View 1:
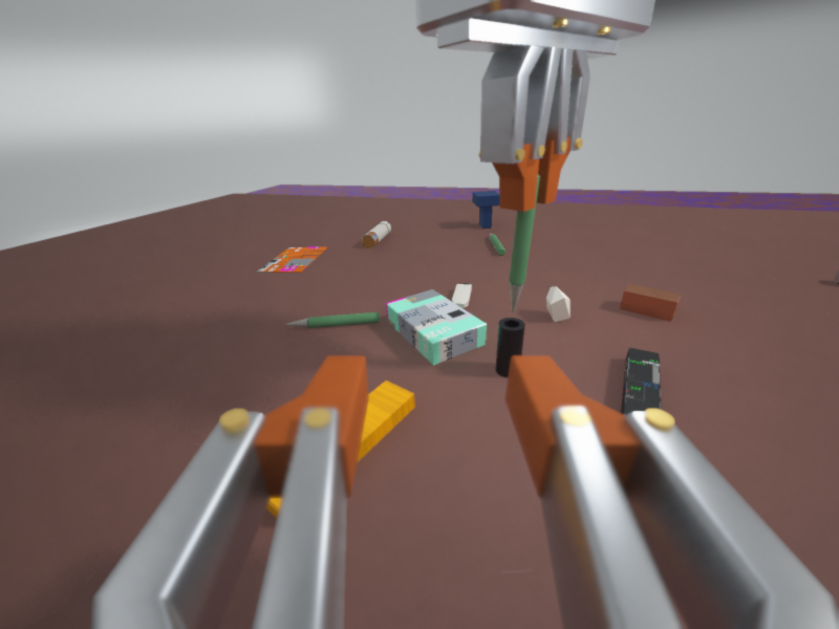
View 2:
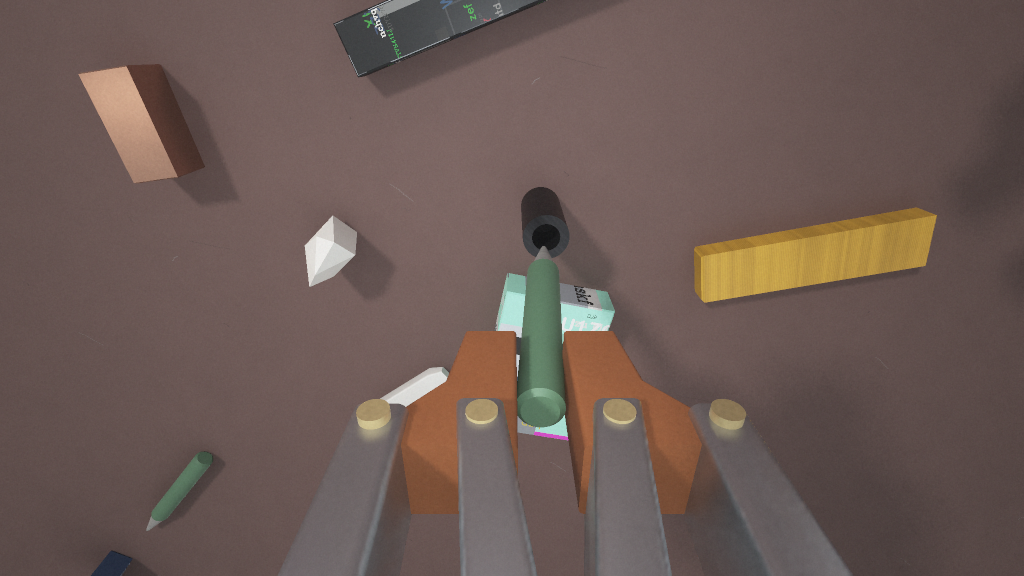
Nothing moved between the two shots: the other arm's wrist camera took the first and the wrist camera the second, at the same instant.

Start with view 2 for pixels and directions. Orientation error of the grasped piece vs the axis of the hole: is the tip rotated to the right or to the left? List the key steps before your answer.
Tip at (543, 248)
50 mm back along its center line: (541, 334)
If it were straight, that would be at (557, 334)
The difference has a component of 15.5 px to the left
At about 4.61 px/mm, that's 15.5 / 4.61 = 3.4 mm
Its back end leans asin(3.4 / 50) = 4° that way, so its tip points to the right
=> right
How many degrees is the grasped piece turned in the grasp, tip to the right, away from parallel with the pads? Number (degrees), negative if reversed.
4
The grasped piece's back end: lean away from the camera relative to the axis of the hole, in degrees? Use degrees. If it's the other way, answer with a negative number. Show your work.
Tip at (543, 248)
50 mm back along its center line: (541, 334)
If it were straight, that would be at (557, 334)
The difference has a component of 2.6 px nearer to the camera
At about 3.89 px/mm, that's 2.6 / 3.89 = 0.7 mm
Its back end leans asin(0.7 / 50) = 1° that way, so its tip points further from the camera
=> -1
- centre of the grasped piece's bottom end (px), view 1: (513, 311)
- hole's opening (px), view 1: (511, 323)
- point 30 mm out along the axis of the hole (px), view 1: (515, 276)
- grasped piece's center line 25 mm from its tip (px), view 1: (518, 270)
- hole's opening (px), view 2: (546, 237)
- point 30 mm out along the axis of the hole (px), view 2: (553, 277)
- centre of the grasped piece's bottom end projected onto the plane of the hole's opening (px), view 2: (542, 239)
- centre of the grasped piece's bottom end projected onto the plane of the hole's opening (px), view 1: (512, 322)
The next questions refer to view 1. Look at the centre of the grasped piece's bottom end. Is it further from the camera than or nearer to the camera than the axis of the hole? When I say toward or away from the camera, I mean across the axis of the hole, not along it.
further
